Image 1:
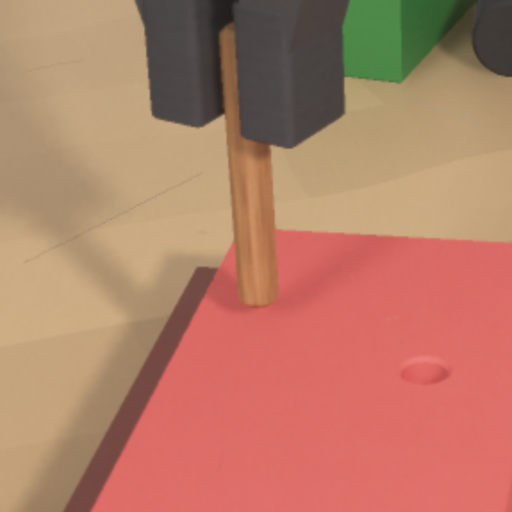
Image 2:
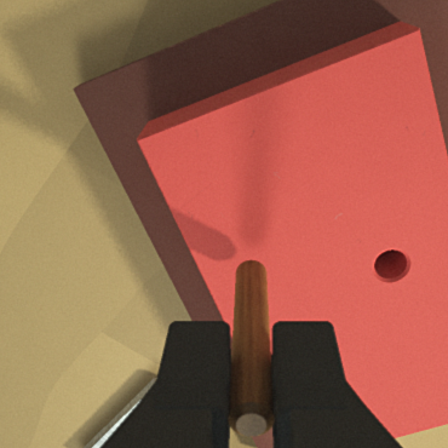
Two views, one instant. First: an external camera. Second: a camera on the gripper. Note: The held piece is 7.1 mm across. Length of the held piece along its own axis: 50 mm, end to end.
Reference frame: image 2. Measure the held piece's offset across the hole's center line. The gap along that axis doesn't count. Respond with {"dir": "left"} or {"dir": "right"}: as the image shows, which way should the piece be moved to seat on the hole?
{"dir": "right"}

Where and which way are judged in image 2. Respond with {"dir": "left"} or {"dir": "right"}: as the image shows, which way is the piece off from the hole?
{"dir": "left"}

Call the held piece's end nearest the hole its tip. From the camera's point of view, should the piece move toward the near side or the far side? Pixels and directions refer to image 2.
Toward the far side.

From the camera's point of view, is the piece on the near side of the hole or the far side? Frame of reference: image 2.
The near side.
